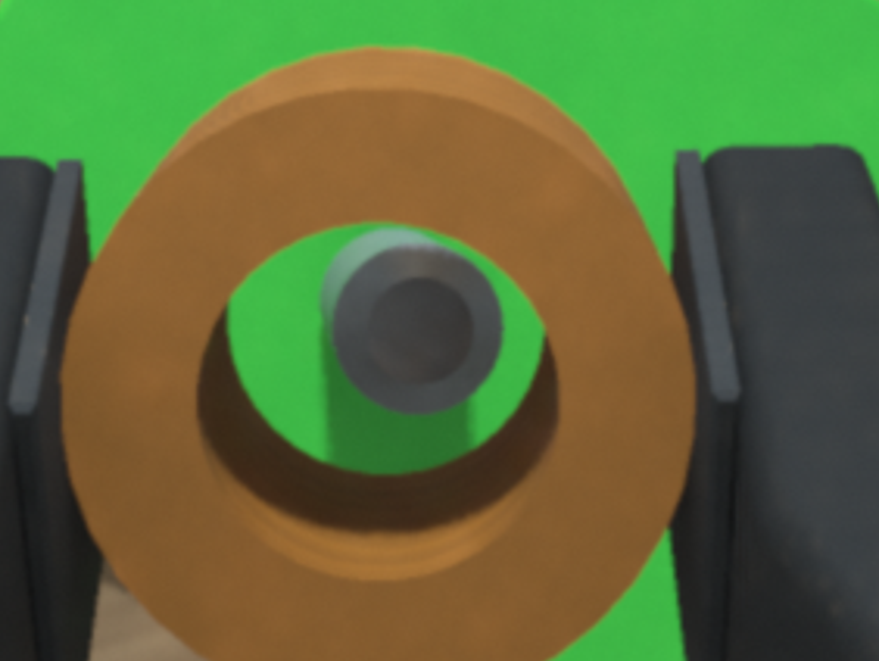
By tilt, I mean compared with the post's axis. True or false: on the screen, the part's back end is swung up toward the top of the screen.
False
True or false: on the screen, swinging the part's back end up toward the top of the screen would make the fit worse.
False
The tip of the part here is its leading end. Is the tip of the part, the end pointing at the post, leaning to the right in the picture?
Yes
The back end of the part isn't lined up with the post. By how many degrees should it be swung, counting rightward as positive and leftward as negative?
+4°
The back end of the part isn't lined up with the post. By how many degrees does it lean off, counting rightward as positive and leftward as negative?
-4°
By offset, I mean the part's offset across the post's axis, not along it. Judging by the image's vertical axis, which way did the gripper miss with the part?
Up
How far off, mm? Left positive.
2 mm
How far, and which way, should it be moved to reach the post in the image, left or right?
2 mm right
